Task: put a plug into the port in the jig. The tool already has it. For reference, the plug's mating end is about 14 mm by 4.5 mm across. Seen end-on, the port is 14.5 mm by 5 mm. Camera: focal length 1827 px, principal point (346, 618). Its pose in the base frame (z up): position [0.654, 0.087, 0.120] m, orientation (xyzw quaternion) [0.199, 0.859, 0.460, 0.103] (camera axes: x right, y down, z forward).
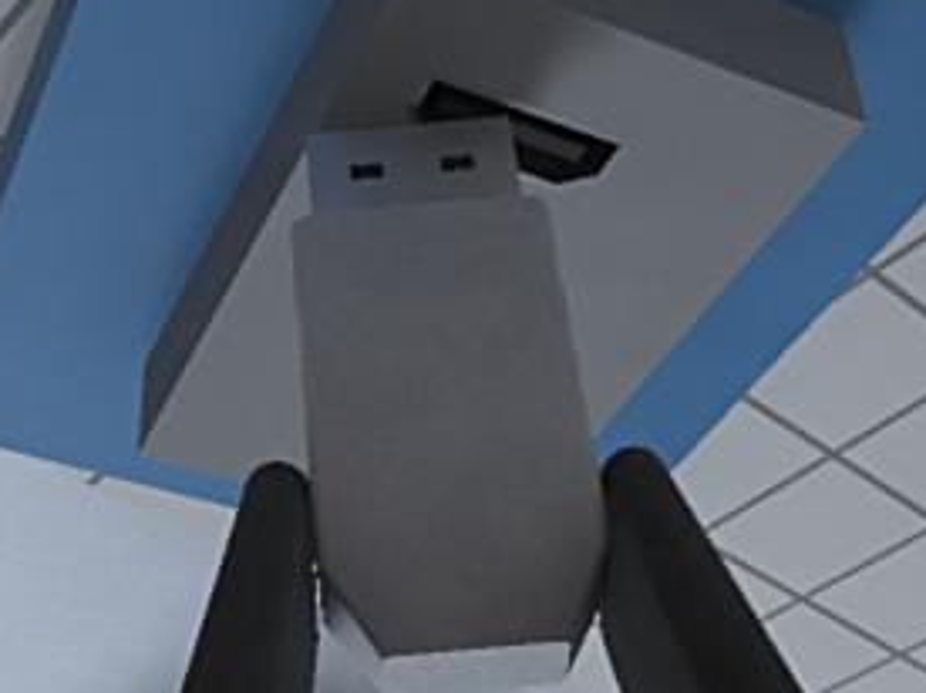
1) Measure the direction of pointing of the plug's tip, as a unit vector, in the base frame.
[0.05, -0.05, -1.00]
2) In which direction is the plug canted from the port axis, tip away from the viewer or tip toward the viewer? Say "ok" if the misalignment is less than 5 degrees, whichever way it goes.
ok
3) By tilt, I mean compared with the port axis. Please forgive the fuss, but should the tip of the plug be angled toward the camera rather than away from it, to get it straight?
No
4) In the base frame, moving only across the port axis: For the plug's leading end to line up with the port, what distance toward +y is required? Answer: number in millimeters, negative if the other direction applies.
3
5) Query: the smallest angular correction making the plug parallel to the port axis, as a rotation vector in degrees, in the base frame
[3, 3, 0]
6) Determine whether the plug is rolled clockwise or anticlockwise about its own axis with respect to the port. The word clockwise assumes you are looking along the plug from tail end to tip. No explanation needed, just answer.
anticlockwise
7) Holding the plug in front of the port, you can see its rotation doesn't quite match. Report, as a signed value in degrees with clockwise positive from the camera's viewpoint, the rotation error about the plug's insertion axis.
-27 degrees
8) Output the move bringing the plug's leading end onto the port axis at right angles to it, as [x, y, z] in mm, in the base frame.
[-6.7, 2.9, 0.0]
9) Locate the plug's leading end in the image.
(406, 147)
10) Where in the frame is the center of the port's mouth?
(511, 138)
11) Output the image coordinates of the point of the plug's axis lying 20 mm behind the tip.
(436, 368)
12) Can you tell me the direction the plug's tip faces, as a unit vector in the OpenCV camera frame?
[-0.08, -0.84, 0.53]
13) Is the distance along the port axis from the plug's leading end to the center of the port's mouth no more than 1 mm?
yes
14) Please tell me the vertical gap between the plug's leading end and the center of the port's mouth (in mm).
1
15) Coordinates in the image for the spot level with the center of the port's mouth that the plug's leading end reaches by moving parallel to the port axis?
(406, 141)
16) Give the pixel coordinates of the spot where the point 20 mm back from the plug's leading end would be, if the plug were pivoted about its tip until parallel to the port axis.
(414, 364)
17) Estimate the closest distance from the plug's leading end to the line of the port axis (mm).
7
